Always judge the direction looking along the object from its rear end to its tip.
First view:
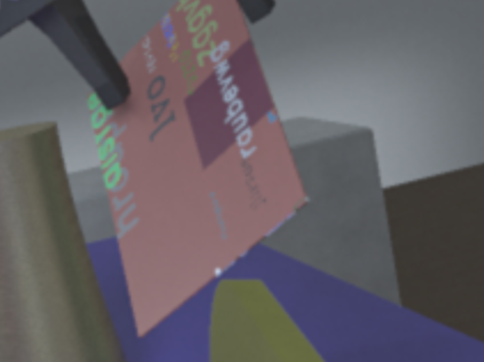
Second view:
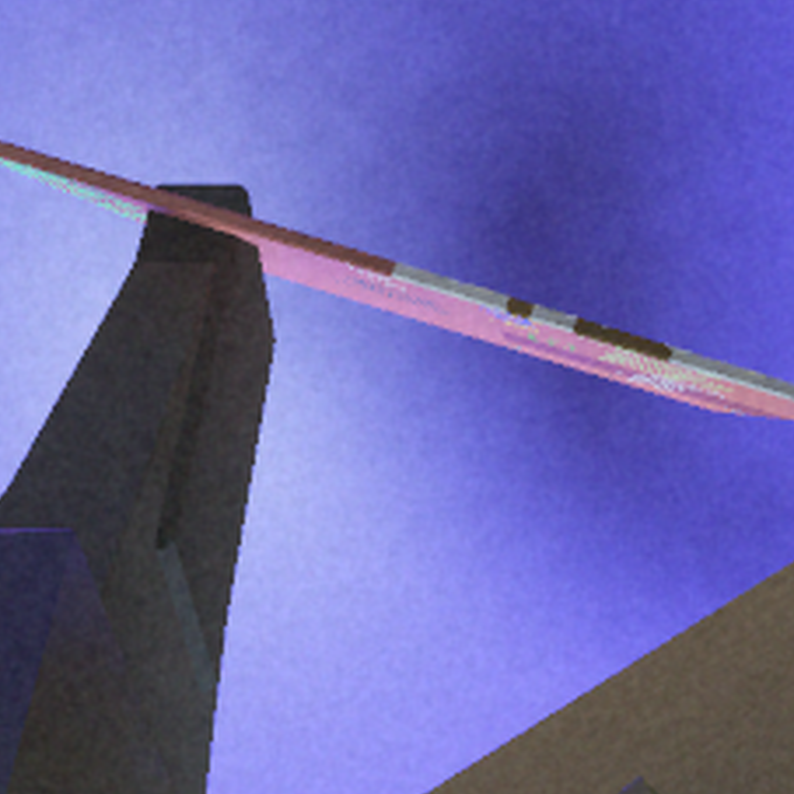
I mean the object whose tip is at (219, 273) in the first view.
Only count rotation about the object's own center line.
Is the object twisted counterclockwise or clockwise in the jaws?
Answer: Clockwise
